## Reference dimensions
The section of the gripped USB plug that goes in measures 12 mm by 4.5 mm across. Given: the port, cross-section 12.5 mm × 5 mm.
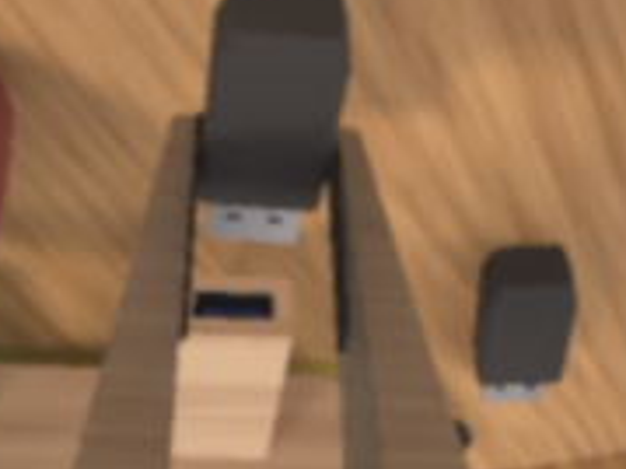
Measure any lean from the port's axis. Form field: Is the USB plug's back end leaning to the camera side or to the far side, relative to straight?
The back end leans 2° to the camera side.

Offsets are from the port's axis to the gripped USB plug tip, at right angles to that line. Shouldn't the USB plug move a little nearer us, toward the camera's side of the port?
No

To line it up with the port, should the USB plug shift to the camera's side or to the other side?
the other side
